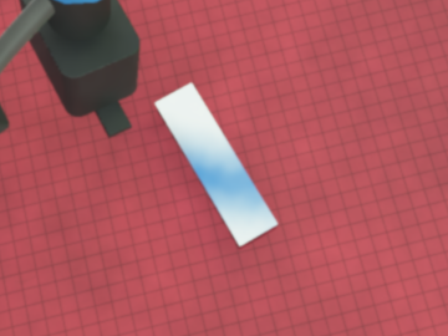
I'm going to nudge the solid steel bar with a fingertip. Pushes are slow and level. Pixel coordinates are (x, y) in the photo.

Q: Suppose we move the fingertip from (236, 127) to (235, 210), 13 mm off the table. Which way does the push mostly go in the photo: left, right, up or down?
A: down

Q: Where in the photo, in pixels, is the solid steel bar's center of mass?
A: (215, 165)

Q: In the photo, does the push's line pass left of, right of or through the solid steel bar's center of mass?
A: Right of it

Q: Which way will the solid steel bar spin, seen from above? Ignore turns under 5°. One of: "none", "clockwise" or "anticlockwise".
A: clockwise
